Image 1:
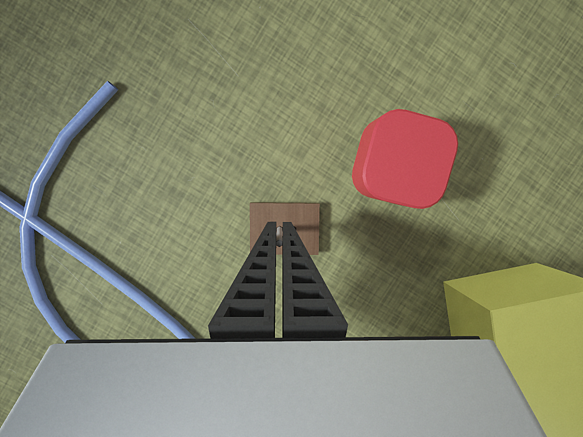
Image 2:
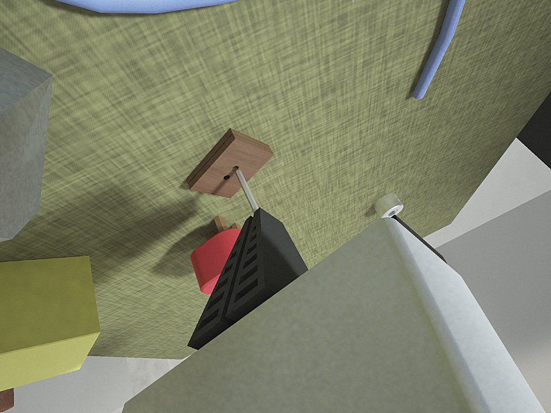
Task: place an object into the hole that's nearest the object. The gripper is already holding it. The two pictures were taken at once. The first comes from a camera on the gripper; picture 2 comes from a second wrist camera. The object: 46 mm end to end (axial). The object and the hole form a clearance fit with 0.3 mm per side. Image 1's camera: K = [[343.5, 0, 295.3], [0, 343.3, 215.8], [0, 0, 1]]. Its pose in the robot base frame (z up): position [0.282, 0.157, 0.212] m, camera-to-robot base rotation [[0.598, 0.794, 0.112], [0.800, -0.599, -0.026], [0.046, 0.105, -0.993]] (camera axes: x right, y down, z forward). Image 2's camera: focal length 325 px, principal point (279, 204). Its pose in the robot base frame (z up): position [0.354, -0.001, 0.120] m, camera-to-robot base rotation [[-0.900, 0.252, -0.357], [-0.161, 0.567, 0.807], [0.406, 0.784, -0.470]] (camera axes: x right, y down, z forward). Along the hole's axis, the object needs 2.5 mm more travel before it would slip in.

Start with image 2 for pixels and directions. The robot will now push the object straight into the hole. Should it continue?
Yes. It's lined up and straight, so push it straight in.
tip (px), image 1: (279, 229)
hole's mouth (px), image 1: (279, 229)
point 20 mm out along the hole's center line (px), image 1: (279, 234)
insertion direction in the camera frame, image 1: [-0.05, -0.10, 0.99]
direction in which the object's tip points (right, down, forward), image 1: [-0.05, -0.10, 0.99]
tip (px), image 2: (237, 171)
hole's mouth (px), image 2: (235, 168)
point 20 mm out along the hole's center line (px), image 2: (248, 195)
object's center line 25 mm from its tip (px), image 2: (254, 206)
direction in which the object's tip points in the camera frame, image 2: [-0.41, -0.78, 0.47]
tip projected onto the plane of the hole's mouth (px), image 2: (236, 168)
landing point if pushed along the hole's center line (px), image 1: (279, 228)
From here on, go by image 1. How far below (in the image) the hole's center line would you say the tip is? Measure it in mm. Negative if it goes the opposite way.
-0.5
